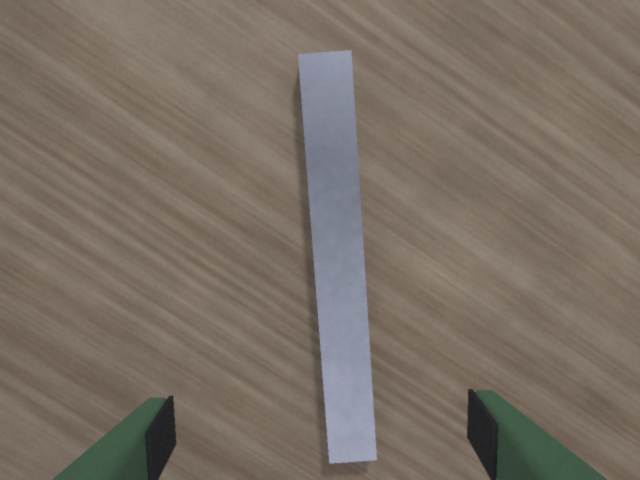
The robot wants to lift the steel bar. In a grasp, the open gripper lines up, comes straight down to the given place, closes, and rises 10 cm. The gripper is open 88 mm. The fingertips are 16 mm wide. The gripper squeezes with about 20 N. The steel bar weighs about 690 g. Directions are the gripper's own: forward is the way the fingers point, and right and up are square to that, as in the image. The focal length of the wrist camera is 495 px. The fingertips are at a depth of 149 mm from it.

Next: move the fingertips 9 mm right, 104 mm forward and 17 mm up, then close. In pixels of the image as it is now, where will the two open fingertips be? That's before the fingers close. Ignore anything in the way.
(248, 285) and (422, 281)

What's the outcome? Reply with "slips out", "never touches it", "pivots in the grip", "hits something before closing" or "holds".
holds

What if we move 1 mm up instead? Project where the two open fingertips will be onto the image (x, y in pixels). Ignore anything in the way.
(175, 417) and (467, 411)

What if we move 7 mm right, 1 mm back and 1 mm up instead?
(199, 416) and (492, 409)

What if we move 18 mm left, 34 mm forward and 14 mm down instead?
(156, 410) and (391, 404)
